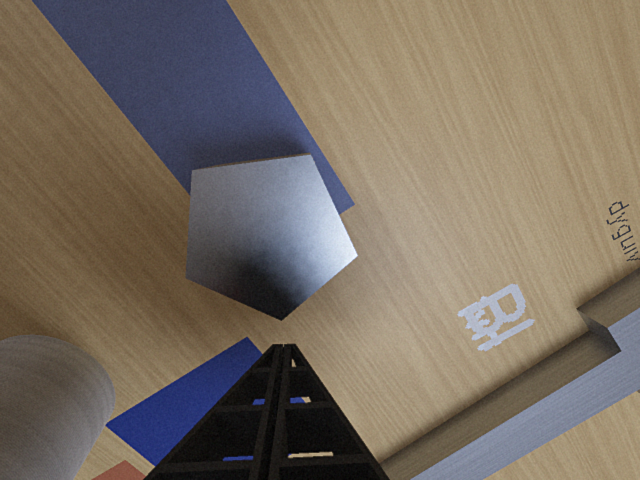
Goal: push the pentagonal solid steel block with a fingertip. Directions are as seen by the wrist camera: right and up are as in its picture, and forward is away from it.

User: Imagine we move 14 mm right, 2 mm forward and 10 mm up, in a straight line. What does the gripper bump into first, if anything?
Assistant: Nothing

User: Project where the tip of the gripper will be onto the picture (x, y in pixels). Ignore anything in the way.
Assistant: (324, 319)

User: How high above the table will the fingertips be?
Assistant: 10 mm

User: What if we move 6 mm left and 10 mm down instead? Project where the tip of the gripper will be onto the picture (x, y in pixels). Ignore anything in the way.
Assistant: (267, 377)
